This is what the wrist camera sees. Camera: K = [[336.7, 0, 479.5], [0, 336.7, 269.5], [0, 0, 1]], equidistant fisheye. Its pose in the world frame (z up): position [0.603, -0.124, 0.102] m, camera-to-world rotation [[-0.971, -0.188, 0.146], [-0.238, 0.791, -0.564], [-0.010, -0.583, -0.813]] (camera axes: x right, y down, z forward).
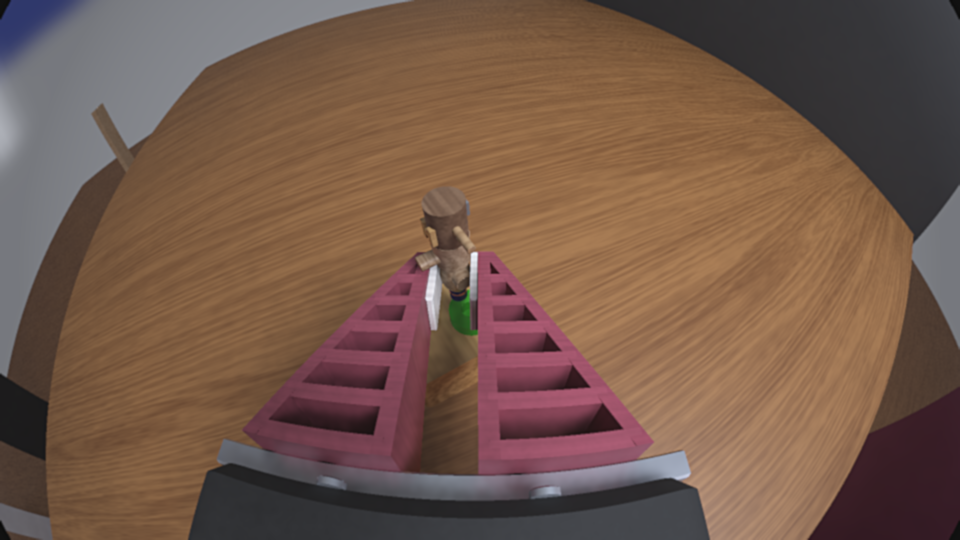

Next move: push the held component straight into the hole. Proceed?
Not yet. Shift the held component 0.0037 m right and 0.0010 m toward the camera. Then push it straight in.

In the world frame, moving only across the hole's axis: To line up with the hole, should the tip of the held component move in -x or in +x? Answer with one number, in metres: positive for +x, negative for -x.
-0.0039

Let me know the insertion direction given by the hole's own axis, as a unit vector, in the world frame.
[0.00, 0.00, -1.00]

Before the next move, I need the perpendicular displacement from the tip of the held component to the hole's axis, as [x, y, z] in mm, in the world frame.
[-3.9, -0.3, 0.0]

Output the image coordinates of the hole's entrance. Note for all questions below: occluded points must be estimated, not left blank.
(471, 308)

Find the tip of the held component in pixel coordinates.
(459, 294)

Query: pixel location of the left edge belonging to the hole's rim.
(462, 309)

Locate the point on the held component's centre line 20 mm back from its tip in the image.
(452, 258)

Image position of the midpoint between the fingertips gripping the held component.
(456, 267)

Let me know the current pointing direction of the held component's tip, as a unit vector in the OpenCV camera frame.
[0.04, 0.58, 0.81]

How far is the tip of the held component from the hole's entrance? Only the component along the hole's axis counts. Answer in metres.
0.0087 m

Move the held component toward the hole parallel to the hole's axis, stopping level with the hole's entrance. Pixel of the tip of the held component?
(460, 307)
